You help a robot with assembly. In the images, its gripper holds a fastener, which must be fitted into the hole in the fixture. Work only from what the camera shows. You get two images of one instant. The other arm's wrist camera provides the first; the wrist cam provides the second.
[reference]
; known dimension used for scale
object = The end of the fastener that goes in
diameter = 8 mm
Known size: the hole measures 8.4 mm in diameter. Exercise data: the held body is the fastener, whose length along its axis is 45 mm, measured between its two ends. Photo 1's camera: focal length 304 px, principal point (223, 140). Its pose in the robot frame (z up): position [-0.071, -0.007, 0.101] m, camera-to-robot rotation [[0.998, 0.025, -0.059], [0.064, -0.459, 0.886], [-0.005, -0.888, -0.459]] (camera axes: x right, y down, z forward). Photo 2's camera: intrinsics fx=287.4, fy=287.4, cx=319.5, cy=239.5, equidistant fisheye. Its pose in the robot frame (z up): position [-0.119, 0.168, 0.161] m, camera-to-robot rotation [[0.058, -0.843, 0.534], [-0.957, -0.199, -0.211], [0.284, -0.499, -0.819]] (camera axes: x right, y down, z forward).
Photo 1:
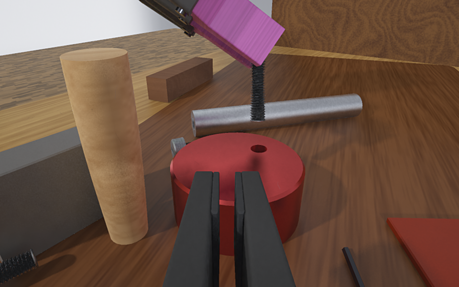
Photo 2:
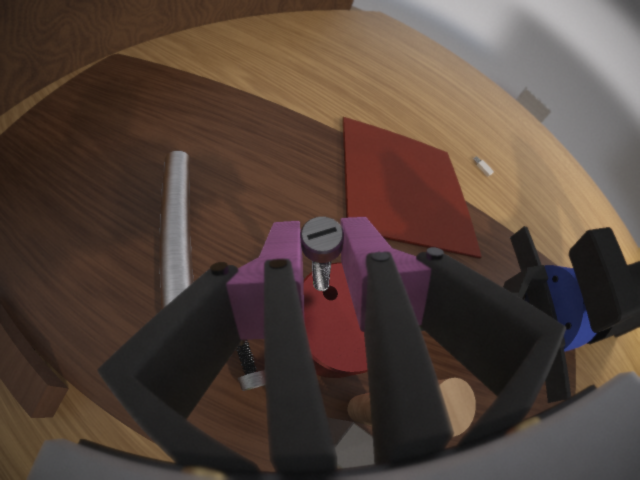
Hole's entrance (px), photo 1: (258, 148)
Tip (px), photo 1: (257, 120)
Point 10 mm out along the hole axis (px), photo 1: (259, 130)
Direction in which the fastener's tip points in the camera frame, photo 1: [0.02, 0.98, 0.19]
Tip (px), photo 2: (321, 283)
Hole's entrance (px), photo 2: (330, 293)
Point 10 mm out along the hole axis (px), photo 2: (336, 286)
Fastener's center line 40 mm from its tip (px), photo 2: (321, 241)
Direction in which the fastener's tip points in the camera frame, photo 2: [0.00, 0.51, 0.86]
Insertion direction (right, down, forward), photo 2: [-0.28, 0.50, 0.82]
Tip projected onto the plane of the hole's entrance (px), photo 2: (314, 291)
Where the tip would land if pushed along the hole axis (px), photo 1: (256, 140)

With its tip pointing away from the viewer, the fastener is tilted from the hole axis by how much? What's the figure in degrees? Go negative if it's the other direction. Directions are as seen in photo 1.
-16

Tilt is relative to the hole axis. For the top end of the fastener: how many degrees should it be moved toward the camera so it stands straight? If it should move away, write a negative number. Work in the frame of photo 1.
+16°

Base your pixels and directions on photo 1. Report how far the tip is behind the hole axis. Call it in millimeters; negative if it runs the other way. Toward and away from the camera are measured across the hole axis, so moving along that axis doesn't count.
8.3

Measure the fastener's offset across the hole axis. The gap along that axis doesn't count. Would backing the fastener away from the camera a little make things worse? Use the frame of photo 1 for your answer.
Yes
